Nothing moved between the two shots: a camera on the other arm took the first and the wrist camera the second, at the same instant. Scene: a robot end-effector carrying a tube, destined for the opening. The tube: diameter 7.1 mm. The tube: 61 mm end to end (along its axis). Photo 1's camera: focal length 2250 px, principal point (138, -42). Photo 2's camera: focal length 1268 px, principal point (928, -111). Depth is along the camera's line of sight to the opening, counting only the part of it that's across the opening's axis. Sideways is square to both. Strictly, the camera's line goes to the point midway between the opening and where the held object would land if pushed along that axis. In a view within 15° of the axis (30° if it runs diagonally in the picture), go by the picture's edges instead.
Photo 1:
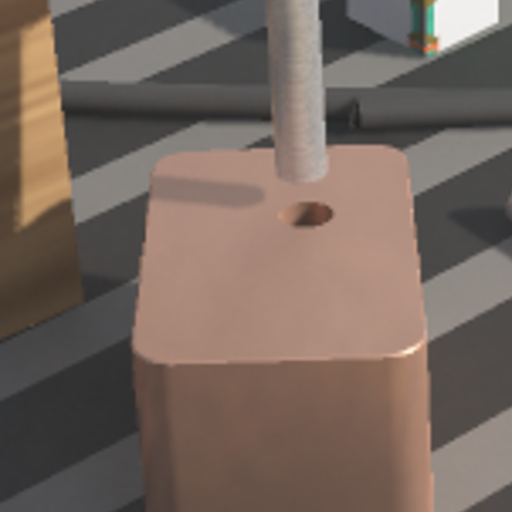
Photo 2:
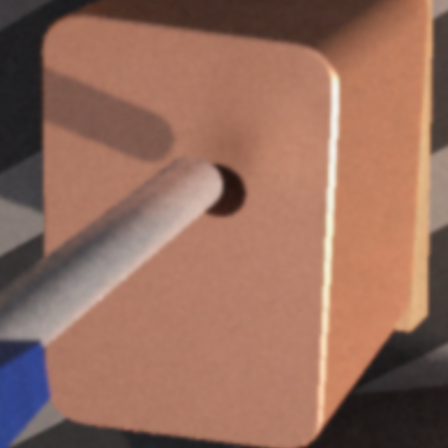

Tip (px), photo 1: (301, 171)
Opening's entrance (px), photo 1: (306, 214)
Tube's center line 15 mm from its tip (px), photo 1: (296, 74)
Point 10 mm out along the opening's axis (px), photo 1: (303, 150)
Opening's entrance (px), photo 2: (217, 190)
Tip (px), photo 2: (192, 182)
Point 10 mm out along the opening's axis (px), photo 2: (172, 228)
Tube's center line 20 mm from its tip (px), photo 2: (89, 264)
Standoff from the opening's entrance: 4.9 mm
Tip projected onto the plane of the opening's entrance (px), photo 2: (214, 165)
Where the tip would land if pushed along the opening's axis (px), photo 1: (303, 202)

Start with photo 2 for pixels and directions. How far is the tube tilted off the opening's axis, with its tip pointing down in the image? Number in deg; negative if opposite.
0

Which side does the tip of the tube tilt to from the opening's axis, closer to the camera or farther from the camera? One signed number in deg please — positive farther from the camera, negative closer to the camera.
0

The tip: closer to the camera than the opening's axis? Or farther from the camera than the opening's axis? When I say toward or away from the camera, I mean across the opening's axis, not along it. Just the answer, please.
Closer

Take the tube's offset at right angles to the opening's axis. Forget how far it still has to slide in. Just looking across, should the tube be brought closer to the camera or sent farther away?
farther away
